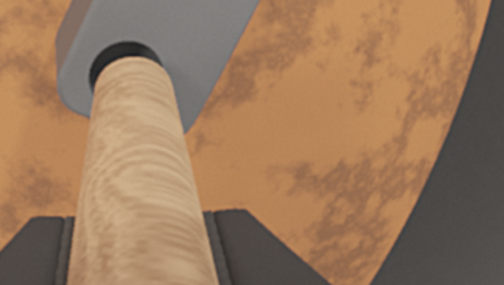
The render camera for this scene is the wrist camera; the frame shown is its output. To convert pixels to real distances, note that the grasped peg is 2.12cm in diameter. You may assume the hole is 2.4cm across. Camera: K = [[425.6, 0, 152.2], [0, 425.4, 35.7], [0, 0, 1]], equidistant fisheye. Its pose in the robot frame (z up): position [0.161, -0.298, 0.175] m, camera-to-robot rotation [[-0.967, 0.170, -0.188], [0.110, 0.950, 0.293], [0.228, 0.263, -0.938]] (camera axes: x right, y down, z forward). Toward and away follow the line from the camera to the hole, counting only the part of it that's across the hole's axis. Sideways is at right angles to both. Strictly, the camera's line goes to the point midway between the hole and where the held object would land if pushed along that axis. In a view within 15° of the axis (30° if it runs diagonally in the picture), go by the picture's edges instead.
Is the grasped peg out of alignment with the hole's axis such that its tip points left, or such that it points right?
Right

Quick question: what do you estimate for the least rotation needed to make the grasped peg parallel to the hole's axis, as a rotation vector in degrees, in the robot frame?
[1, -10, 0]

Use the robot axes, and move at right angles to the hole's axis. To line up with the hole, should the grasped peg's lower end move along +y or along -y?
+y

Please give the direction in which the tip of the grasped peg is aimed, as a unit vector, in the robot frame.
[-0.18, -0.02, -0.98]

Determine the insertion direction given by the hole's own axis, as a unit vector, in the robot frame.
[0.00, 0.00, -1.00]

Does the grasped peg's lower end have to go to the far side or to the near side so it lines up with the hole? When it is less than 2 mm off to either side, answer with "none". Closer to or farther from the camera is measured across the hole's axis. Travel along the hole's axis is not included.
Far side

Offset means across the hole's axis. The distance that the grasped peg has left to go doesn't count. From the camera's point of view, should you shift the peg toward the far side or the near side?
The far side

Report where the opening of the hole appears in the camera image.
[126, 77]

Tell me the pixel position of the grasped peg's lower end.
[133, 92]

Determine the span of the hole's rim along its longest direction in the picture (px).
76

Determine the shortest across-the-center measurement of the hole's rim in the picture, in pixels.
70

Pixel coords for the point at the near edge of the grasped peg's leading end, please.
[119, 62]

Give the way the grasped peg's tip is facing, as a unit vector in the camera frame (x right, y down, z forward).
[-0.06, -0.31, 0.95]

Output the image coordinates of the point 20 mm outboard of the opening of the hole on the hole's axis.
[139, 103]

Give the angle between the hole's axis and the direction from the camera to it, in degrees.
23

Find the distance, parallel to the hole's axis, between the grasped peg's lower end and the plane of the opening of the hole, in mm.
17.3 mm

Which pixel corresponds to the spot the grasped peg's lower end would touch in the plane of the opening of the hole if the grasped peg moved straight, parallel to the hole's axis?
[123, 70]

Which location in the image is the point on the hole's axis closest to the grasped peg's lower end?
[137, 99]

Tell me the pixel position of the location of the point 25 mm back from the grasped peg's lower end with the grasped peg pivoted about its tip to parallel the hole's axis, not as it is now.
[155, 135]
